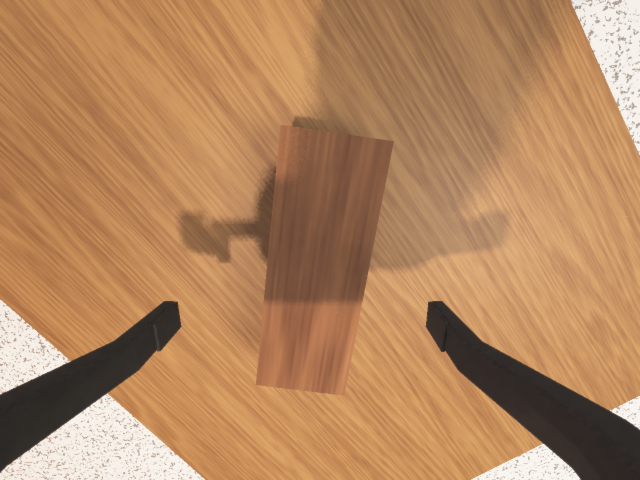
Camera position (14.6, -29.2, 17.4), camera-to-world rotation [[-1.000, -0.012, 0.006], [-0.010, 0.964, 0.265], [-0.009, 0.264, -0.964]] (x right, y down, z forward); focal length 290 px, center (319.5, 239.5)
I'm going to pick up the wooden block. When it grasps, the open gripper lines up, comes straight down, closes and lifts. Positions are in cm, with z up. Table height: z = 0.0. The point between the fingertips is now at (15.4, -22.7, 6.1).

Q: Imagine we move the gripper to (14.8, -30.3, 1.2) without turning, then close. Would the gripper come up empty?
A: No.

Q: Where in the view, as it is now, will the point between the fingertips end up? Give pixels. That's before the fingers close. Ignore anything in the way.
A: (318, 138)
